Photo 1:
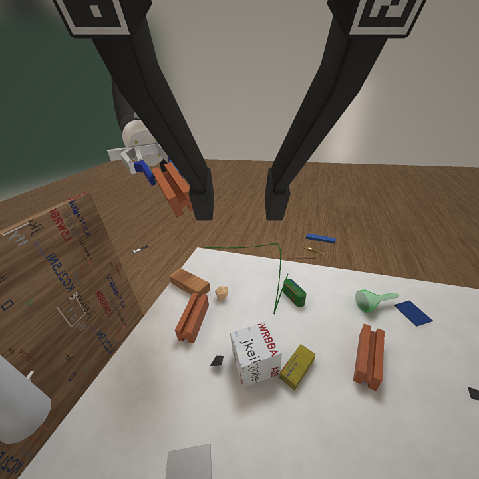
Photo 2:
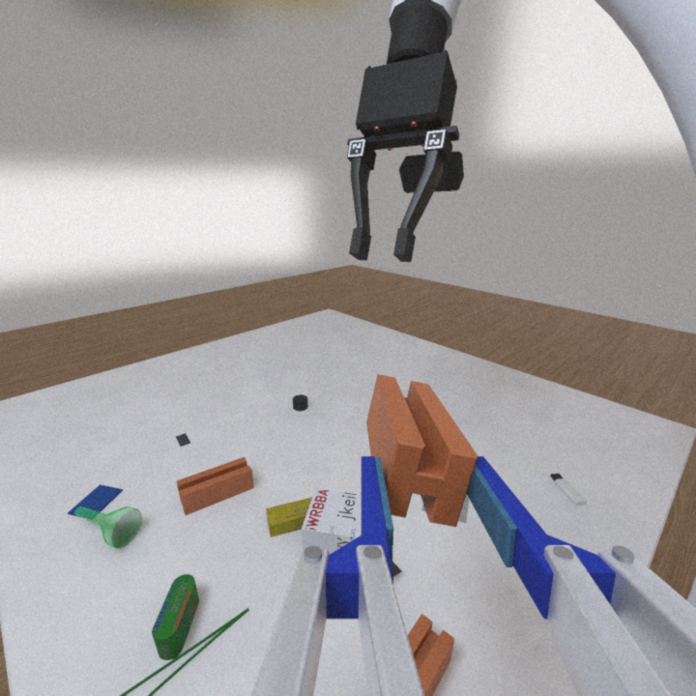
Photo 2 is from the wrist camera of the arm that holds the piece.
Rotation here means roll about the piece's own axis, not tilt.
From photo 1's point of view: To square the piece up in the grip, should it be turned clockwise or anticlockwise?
Clockwise
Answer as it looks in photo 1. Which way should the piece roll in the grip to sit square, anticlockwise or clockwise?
Clockwise
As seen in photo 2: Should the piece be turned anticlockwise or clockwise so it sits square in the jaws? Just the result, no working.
Anticlockwise
